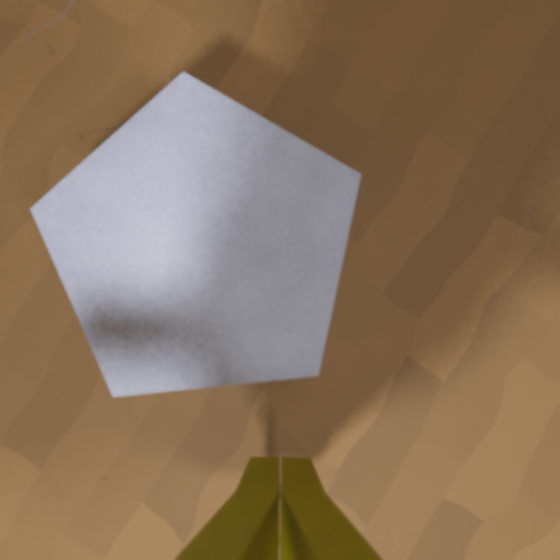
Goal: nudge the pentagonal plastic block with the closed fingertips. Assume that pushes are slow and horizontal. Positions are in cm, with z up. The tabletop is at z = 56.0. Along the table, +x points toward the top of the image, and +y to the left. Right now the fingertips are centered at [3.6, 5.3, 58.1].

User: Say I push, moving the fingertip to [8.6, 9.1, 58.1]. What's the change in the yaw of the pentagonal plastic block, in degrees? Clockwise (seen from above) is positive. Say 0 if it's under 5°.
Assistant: 35

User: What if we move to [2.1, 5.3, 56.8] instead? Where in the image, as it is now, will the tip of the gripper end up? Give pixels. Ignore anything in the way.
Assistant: [280, 530]

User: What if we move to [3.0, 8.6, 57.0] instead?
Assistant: [153, 497]

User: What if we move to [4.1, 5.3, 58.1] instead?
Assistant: [280, 469]

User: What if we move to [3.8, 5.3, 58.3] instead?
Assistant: [280, 486]
